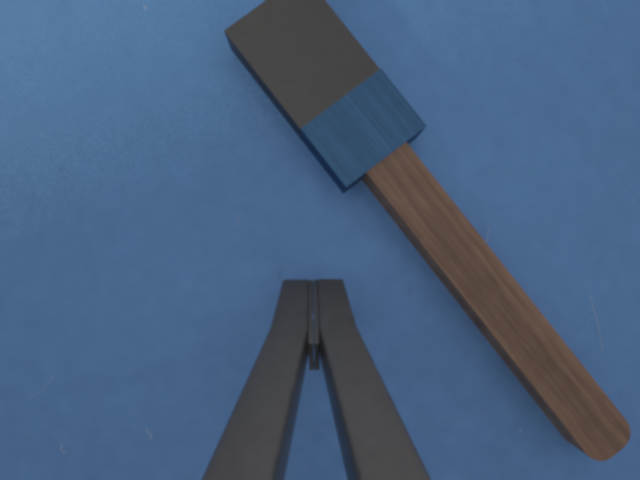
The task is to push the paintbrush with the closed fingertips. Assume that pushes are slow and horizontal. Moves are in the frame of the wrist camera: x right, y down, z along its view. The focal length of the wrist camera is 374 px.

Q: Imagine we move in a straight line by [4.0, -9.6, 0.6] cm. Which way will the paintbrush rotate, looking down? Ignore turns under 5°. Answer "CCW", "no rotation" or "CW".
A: CW
